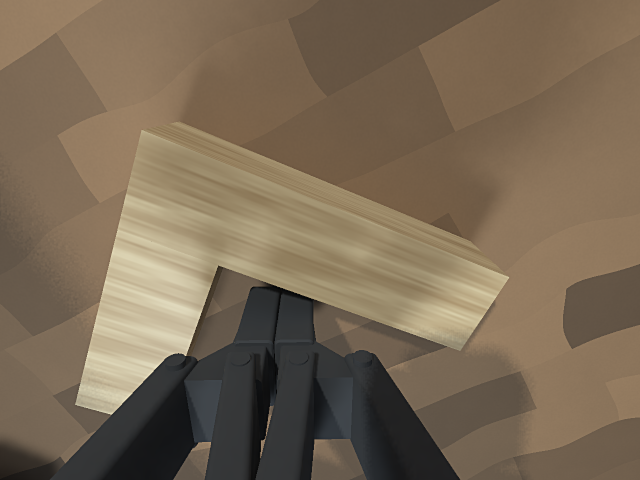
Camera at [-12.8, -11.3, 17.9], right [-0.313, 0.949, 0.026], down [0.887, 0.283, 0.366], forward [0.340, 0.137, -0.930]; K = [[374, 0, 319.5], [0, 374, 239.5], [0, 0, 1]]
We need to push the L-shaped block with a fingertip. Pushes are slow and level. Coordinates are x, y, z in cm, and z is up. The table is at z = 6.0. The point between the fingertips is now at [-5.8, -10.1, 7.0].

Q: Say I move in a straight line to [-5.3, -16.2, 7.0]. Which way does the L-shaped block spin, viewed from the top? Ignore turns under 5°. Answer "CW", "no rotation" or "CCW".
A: CW
